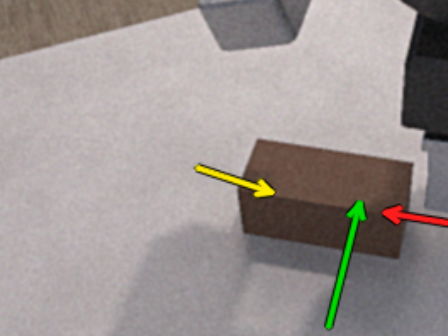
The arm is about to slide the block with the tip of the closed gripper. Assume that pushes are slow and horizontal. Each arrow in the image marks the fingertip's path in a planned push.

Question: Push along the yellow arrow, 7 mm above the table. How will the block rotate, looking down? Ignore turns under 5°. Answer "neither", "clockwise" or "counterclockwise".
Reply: neither

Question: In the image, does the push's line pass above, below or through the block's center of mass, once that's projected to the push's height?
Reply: Through it

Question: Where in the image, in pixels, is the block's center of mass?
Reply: (327, 198)

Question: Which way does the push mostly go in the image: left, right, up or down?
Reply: right

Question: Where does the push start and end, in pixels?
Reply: From (198, 168) to (271, 192)
